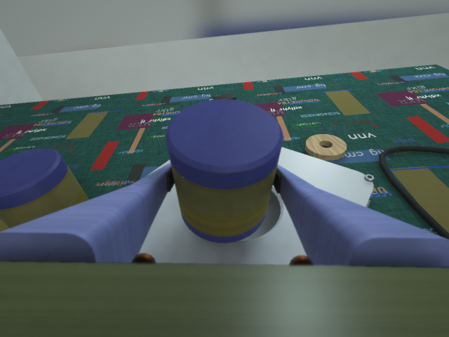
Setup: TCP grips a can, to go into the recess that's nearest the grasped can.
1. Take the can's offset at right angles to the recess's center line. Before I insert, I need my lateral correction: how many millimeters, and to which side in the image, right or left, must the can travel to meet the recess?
12 mm, right
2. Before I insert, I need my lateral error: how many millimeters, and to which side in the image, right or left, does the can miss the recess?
12 mm, left
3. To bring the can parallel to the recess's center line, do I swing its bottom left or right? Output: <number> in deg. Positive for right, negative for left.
5
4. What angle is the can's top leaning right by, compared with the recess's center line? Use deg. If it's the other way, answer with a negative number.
5
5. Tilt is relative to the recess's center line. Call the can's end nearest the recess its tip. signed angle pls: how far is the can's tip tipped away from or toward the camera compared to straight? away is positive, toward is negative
+7°
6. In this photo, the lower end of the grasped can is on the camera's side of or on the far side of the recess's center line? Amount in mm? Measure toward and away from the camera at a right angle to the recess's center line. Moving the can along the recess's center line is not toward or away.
9 mm to the camera's side
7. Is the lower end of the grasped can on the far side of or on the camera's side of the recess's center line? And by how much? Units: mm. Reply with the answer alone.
9 mm to the camera's side
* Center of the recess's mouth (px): (239, 205)
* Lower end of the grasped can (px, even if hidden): (223, 205)
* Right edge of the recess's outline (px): (279, 201)
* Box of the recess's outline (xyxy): [200, 178, 280, 239]
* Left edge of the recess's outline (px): (200, 208)
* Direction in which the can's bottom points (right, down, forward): [-0.01, 0.70, 0.72]
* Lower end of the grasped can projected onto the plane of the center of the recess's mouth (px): (224, 216)
